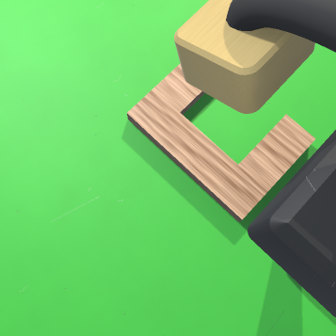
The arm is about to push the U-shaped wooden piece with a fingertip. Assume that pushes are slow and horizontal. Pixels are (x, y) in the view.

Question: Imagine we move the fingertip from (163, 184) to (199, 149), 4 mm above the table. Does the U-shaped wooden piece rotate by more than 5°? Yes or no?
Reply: No
